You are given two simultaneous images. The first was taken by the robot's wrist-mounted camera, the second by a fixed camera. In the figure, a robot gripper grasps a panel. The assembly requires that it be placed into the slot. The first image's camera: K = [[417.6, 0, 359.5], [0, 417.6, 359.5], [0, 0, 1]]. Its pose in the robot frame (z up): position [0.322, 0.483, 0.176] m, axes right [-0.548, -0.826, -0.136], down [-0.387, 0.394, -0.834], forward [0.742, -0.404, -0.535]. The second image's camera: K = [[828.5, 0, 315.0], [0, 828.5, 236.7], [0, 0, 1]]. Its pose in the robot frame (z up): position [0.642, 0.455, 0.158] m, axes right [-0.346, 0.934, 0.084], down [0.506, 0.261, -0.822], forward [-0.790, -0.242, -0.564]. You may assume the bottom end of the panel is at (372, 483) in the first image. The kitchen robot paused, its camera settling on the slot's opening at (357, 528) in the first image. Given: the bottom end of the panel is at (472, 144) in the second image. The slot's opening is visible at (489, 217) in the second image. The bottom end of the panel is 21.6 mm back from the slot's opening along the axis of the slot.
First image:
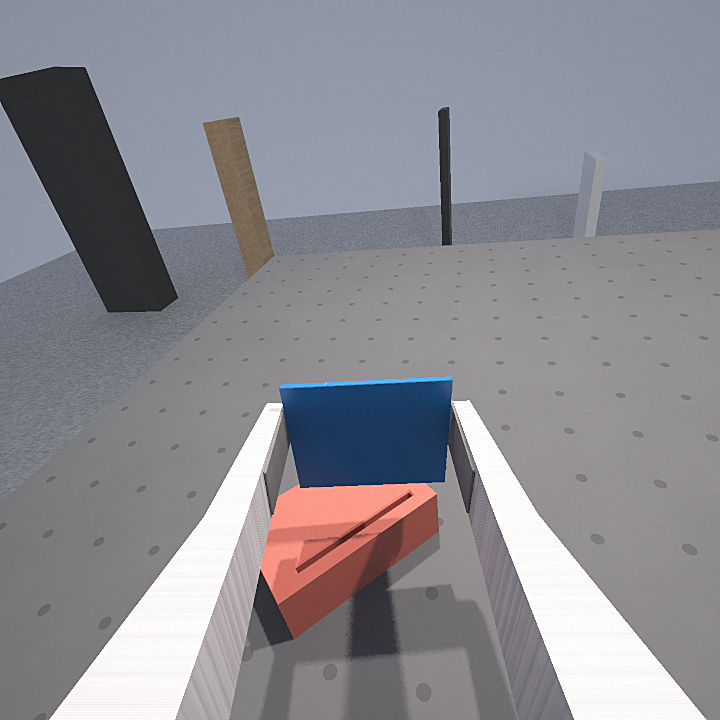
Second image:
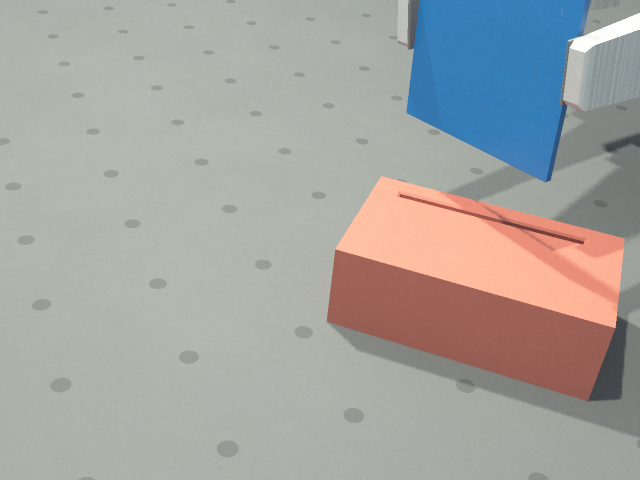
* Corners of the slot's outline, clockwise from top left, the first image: (294, 567), (408, 491), (412, 494), (297, 572)
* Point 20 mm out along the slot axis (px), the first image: (350, 496)
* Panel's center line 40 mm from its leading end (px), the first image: (366, 404)
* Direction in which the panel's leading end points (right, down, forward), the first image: [0.06, 0.83, 0.56]
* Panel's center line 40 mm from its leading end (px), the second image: (495, 6)
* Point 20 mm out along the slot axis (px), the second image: (503, 159)
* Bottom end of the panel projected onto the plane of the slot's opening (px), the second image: (459, 206)
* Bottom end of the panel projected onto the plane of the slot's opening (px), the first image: (378, 518)
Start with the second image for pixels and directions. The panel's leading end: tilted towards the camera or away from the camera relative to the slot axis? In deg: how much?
Towards, 4 degrees
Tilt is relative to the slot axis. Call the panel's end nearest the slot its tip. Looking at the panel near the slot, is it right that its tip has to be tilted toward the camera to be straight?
No
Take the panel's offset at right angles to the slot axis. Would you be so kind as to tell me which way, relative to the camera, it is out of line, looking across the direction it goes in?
Away from the camera
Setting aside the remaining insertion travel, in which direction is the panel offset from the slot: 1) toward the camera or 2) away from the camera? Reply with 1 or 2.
2
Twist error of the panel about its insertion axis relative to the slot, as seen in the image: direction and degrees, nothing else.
clockwise 34°
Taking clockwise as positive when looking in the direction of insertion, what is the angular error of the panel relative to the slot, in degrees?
34°
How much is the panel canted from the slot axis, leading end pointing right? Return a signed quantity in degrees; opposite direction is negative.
3
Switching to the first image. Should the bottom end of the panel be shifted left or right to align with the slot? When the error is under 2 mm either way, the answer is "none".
Left
